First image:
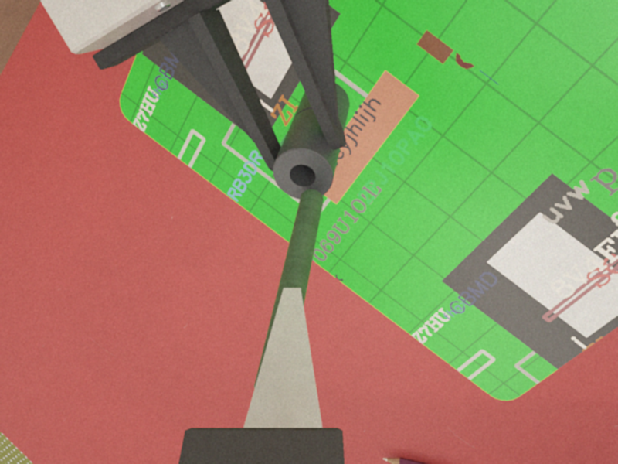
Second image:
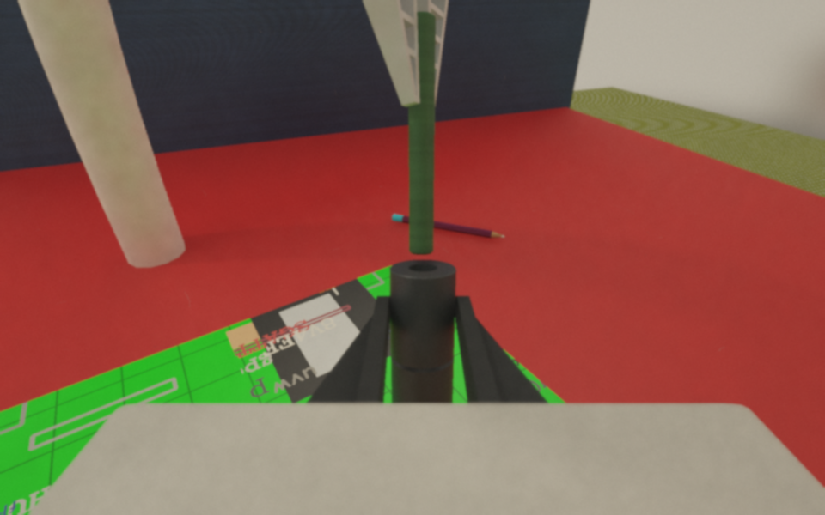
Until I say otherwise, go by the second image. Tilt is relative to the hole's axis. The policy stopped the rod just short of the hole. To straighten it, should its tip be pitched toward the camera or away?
Its tip should be pitched away from the camera.
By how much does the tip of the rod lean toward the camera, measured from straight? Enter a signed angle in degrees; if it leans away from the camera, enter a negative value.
3°
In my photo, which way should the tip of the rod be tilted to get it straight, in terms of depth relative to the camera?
Away from the camera
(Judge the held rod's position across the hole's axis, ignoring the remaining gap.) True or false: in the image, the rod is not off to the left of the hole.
False
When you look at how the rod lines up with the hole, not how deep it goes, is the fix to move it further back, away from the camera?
No
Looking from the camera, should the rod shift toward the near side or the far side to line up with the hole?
Near side
